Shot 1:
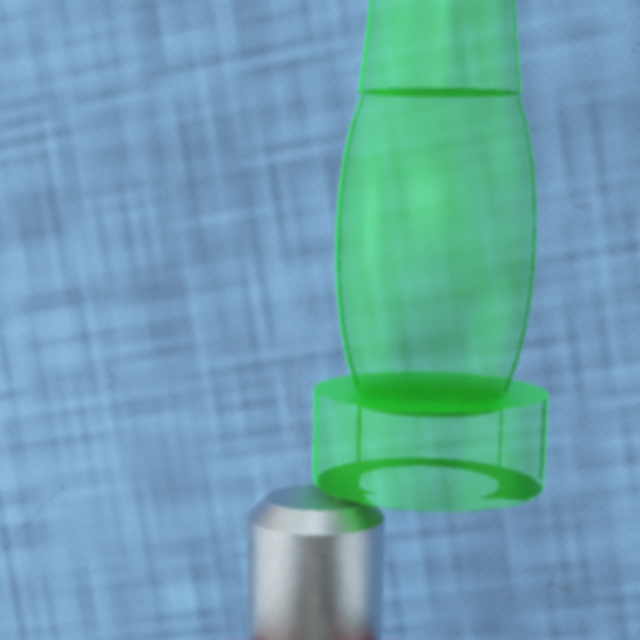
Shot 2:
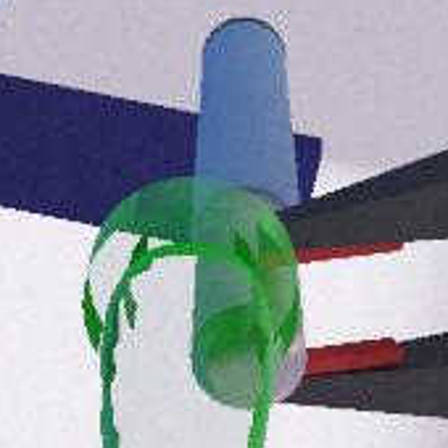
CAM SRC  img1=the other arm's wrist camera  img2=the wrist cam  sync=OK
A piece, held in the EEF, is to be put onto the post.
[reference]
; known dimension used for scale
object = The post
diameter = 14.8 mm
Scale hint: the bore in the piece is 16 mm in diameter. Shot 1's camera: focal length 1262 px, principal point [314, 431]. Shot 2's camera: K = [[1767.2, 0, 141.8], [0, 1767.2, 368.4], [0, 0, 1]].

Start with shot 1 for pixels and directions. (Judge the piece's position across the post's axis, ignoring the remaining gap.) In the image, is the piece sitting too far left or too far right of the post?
Right
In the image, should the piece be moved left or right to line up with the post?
Left
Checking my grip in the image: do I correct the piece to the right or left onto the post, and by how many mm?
Left, 12.1 mm
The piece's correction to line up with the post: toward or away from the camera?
Toward
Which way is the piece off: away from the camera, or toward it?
away
